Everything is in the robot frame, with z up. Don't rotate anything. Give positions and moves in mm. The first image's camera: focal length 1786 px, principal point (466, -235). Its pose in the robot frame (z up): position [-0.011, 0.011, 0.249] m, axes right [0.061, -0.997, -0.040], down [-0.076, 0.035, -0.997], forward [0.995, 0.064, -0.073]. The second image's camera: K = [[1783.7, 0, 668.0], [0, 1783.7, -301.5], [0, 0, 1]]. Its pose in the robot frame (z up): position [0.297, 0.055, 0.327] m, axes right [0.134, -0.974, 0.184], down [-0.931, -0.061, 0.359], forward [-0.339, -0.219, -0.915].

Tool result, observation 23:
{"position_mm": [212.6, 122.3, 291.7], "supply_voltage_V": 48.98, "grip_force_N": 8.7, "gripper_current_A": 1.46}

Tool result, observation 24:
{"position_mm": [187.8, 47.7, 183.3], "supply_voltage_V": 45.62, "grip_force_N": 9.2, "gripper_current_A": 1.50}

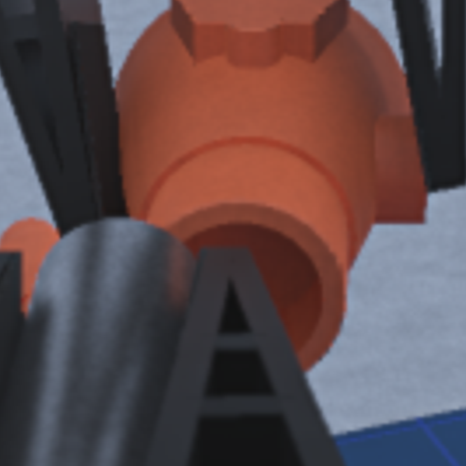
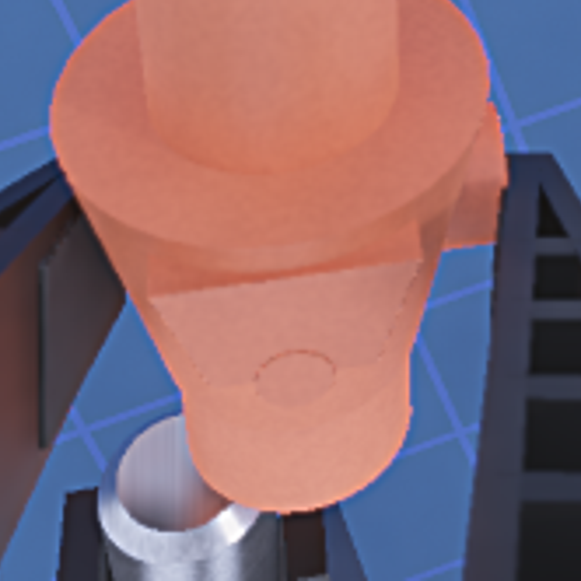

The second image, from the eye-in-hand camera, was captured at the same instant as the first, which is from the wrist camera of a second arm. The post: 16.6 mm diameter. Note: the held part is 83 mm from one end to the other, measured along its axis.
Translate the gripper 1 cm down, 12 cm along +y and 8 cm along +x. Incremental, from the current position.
[80.0, 120.0, -10.0]
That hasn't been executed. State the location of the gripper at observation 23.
[212.6, 122.3, 291.7]
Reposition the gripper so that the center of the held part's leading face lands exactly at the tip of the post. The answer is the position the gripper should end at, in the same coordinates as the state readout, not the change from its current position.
[184.5, 58.7, 186.7]
